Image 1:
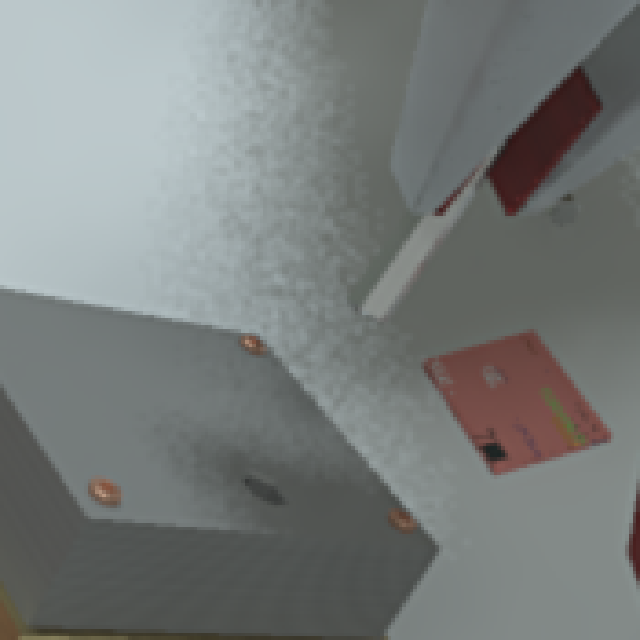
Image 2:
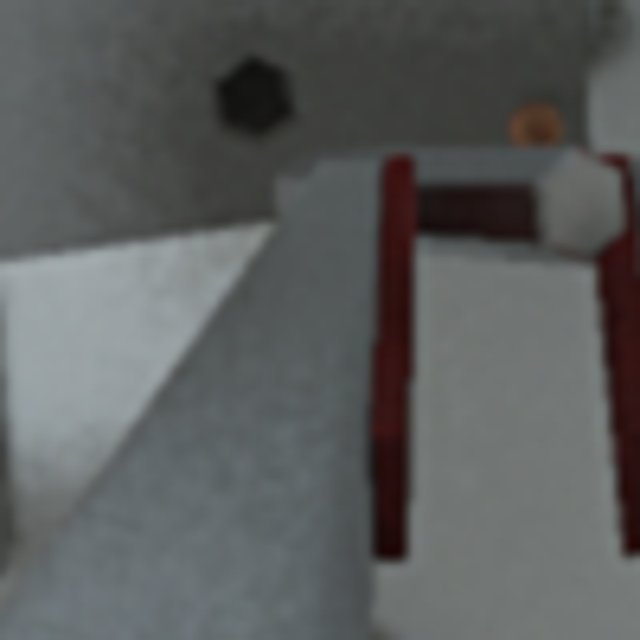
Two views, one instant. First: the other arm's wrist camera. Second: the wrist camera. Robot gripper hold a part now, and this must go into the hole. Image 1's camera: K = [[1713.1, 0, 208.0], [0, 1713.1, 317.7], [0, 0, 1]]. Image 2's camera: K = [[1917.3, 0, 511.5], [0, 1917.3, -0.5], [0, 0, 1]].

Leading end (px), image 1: (363, 314)
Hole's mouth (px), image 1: (265, 488)
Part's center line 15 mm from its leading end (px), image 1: (421, 231)
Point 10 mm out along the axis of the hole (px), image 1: (296, 437)
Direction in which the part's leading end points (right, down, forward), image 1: [-0.57, 0.82, 0.01]
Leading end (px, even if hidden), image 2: (311, 197)
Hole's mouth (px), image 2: (257, 98)
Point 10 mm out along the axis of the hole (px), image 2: (276, 123)
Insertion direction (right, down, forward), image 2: [-0.28, -0.16, 0.95]
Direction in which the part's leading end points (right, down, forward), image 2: [-0.54, 0.07, 0.84]
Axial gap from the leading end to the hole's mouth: 33 mm
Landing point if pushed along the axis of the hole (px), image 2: (244, 100)
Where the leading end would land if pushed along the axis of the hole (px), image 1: (260, 487)
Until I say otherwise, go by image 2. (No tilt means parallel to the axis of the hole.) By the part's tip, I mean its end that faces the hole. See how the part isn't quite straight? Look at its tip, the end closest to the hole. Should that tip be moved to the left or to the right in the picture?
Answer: Right
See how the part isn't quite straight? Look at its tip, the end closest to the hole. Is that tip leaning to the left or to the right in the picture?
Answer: Left
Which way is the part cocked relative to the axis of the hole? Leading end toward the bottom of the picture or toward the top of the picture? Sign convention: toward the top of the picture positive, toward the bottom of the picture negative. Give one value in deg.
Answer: -12
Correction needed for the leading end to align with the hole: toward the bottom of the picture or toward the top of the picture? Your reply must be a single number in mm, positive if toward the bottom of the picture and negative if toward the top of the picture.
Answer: 0
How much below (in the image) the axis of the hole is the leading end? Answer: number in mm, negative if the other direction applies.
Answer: 0
